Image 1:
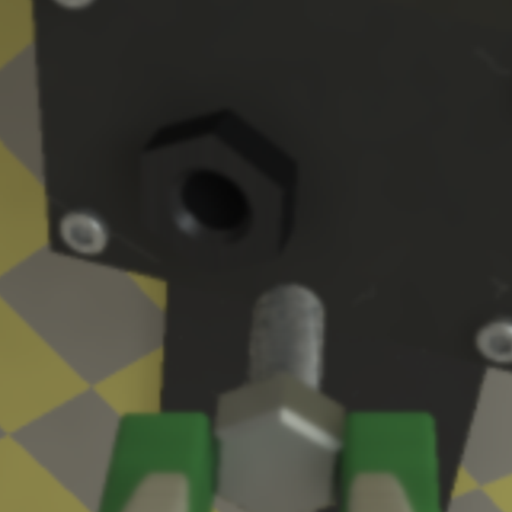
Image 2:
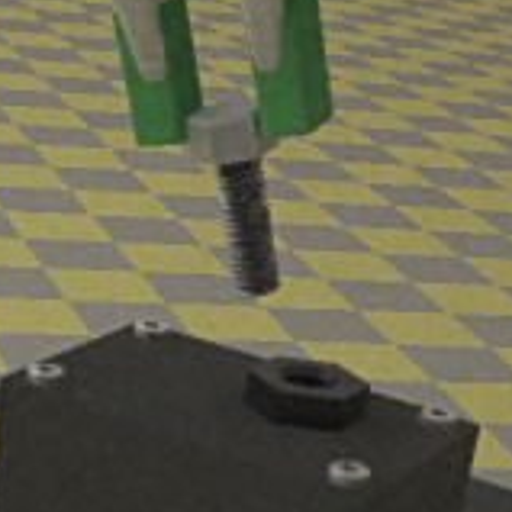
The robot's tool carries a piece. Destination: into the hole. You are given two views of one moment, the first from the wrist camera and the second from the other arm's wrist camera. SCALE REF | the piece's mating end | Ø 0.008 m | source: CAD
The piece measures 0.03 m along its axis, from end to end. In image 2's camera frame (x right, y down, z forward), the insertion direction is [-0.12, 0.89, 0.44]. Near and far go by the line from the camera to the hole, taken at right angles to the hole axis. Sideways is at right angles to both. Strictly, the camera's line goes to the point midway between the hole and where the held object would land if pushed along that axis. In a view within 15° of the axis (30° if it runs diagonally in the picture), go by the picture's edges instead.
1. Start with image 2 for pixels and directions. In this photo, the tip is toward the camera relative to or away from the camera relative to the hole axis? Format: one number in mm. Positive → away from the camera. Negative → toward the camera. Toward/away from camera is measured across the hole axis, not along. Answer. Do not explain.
9
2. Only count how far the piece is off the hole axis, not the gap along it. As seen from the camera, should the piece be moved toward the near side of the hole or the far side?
near
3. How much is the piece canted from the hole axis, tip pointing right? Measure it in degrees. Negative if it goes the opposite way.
17
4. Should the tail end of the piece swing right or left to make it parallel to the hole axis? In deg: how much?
17 degrees right
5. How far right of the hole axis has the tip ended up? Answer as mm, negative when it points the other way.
-11
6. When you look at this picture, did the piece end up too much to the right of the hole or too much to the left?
left
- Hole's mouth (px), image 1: (209, 207)
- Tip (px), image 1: (288, 313)
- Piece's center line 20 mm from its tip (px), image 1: (280, 413)
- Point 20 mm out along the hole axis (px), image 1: (145, 308)
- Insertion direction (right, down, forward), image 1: [0.27, -0.68, 0.68]
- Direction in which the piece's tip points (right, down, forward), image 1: [0.00, -0.61, 0.79]
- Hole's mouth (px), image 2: (309, 376)
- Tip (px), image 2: (258, 290)
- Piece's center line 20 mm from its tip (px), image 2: (239, 171)
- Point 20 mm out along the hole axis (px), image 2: (330, 257)
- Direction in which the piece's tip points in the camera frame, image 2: [0.19, 0.88, 0.43]
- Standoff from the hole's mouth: 10 mm
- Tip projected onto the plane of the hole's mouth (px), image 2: (248, 349)
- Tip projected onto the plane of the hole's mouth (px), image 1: (315, 261)
